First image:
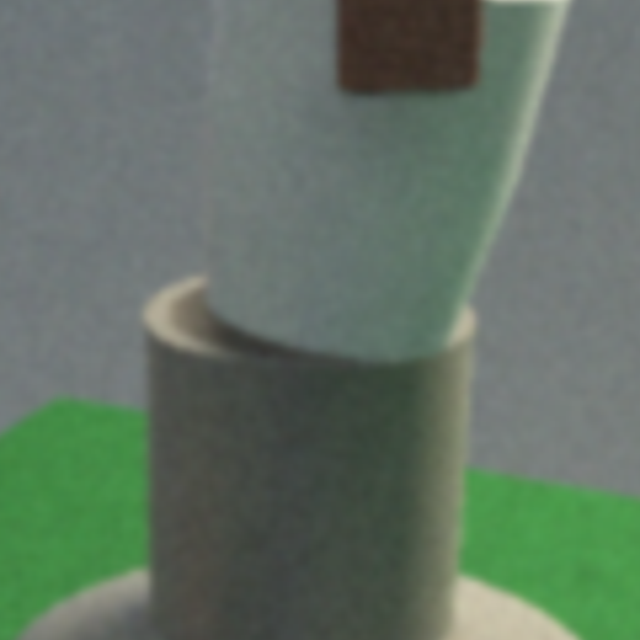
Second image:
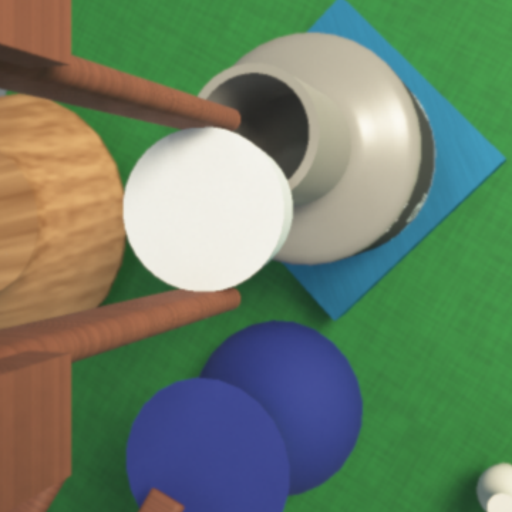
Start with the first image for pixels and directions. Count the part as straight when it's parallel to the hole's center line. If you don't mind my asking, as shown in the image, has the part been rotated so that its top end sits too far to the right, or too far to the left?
Its top end sits 9° too far to the right.
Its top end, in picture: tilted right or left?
right
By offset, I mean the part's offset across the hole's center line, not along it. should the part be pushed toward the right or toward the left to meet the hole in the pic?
toward the left
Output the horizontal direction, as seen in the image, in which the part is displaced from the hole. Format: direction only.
right
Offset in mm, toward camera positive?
19.6 mm
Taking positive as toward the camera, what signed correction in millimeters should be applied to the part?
-19.6 mm
